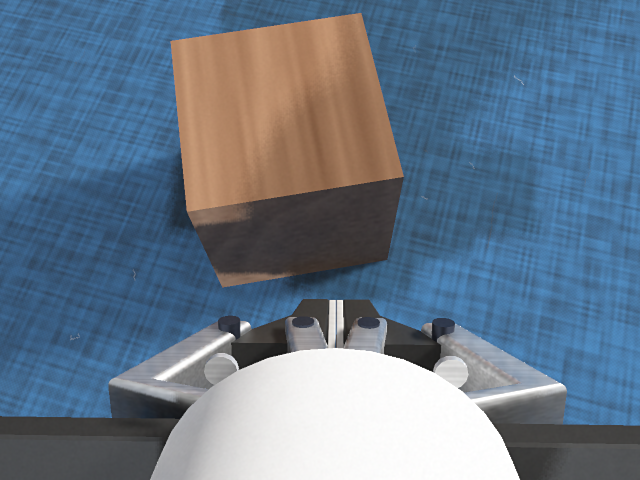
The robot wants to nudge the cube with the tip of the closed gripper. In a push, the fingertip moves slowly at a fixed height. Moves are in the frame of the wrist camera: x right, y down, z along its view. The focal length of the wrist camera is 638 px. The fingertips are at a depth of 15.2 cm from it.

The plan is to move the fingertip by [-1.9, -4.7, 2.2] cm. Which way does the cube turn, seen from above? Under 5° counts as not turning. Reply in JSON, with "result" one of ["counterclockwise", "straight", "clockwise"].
{"result": "clockwise"}
